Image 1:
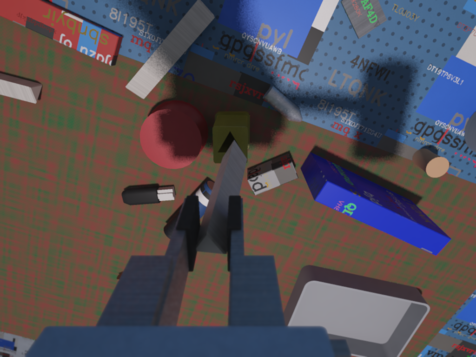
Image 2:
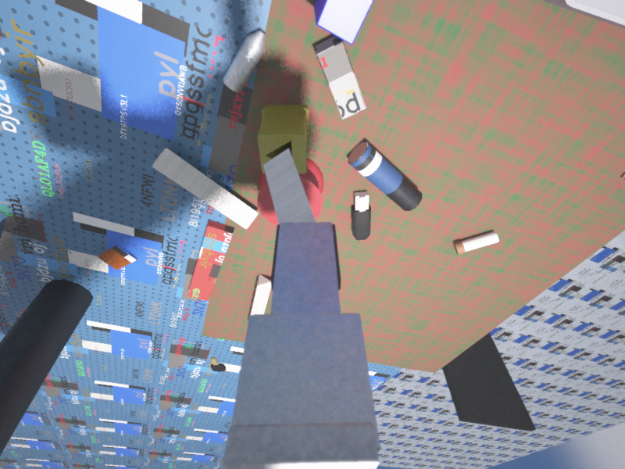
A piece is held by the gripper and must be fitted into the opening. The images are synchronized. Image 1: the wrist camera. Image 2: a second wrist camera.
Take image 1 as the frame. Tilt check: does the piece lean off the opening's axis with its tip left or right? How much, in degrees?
right, 5°
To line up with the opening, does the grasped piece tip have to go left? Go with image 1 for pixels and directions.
yes
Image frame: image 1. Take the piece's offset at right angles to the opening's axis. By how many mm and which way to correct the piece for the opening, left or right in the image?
4 mm left
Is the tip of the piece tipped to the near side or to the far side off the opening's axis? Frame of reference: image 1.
near side
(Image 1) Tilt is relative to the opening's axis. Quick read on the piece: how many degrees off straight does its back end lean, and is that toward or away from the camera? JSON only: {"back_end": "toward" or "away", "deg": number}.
{"back_end": "away", "deg": 15}
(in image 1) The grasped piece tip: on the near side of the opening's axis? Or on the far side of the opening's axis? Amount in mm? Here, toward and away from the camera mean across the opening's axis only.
near side, 1 mm
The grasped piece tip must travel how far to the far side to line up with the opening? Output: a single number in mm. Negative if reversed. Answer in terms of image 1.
1
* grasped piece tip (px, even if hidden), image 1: [234, 151]
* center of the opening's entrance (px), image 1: [230, 145]
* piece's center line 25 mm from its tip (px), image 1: [229, 171]
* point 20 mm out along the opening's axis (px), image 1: [228, 153]
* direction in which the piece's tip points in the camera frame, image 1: [0.14, -0.60, 0.78]
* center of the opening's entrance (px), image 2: [283, 155]
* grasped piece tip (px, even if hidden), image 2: [280, 161]
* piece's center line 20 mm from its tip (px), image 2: [287, 182]
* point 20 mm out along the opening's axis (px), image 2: [281, 171]
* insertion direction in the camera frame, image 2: [-0.02, -0.67, 0.74]
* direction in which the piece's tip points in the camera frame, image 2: [-0.25, -0.73, 0.63]
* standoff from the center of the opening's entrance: 16 mm
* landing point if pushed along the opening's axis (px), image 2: [282, 149]
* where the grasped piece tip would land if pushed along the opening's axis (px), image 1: [235, 145]
